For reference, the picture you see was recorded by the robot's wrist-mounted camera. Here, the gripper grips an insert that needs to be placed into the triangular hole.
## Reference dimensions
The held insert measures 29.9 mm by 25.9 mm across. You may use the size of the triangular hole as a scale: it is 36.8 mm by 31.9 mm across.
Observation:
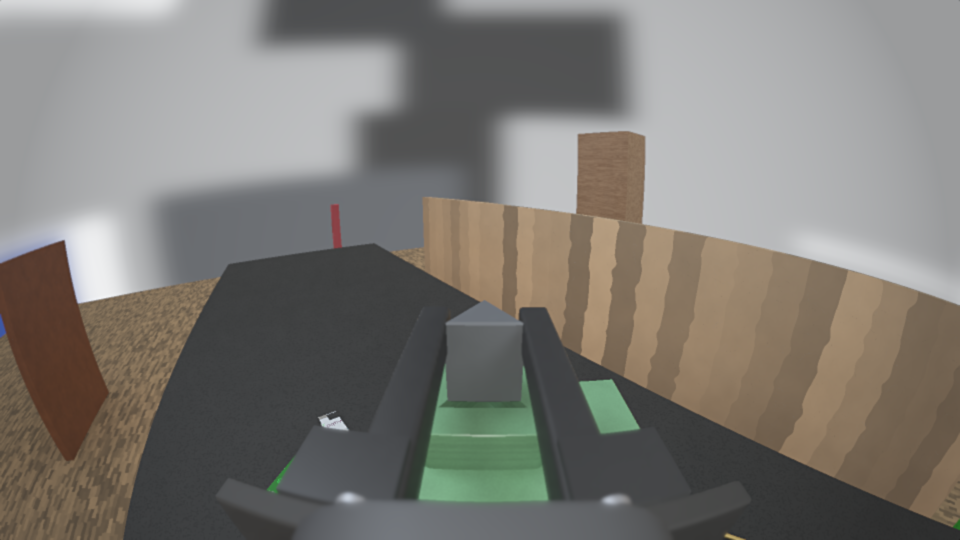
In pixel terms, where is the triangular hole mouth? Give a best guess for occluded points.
(483,393)

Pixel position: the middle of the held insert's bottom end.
(484,391)

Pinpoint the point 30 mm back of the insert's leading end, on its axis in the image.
(484,328)

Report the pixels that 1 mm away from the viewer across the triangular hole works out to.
1.3

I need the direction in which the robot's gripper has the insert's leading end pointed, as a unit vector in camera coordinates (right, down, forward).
[0.00, 0.96, 0.27]

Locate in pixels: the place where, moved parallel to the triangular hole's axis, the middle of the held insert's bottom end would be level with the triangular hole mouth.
(484,395)

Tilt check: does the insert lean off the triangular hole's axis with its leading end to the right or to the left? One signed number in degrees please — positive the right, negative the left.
0

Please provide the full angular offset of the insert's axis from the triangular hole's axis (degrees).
0°
